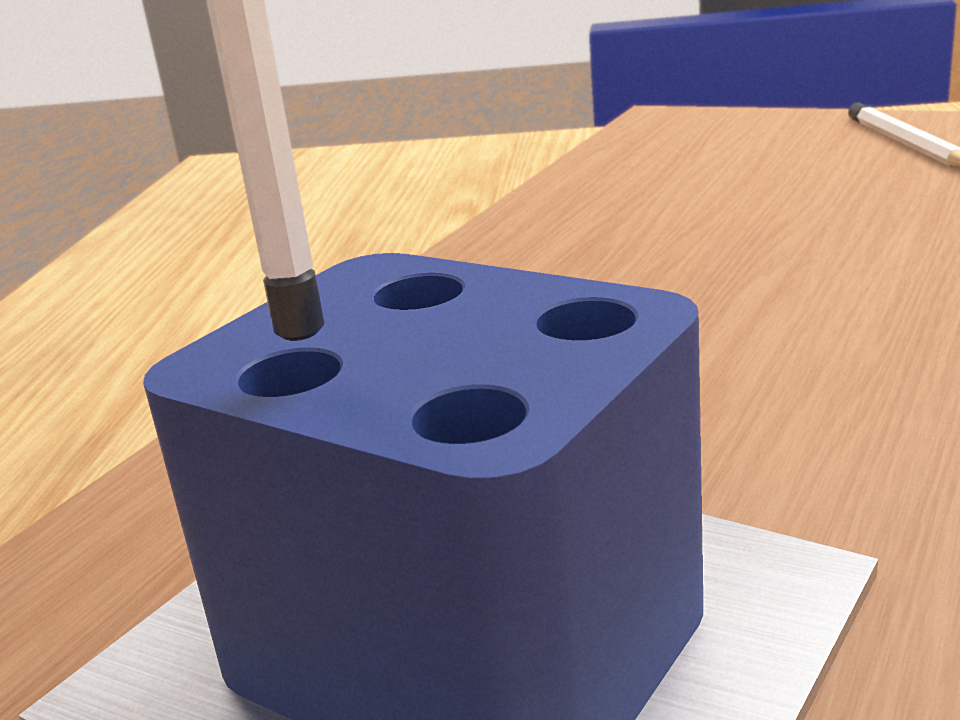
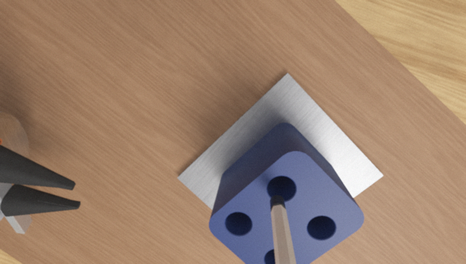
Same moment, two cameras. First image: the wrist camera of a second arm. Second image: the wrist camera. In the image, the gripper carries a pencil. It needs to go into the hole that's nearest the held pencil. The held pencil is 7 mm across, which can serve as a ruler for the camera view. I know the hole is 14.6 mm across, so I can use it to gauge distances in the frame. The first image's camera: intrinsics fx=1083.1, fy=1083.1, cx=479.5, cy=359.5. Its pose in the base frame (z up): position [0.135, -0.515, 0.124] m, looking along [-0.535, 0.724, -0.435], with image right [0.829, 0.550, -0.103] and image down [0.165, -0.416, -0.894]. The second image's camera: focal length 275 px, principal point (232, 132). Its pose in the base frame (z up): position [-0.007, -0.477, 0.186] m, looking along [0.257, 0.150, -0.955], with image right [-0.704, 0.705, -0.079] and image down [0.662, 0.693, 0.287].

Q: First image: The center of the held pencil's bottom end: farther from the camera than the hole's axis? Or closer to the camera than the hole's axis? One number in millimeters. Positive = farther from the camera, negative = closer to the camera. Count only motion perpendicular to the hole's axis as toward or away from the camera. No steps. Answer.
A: -2.8
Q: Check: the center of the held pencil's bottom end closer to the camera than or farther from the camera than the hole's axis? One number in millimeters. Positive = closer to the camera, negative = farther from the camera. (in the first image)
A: 2.8
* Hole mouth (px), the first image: (289, 371)
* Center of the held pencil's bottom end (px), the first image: (300, 333)
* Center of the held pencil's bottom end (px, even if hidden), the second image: (276, 200)
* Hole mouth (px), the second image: (281, 189)
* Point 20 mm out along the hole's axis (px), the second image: (285, 211)
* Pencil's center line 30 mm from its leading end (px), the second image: (282, 241)
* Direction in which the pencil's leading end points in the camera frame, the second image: [0.08, -0.29, 0.96]
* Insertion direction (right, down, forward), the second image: [0.08, -0.29, 0.95]
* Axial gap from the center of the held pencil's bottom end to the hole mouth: 6.6 mm
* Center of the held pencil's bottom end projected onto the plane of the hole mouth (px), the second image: (275, 193)
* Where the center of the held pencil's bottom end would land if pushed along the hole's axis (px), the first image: (308, 375)
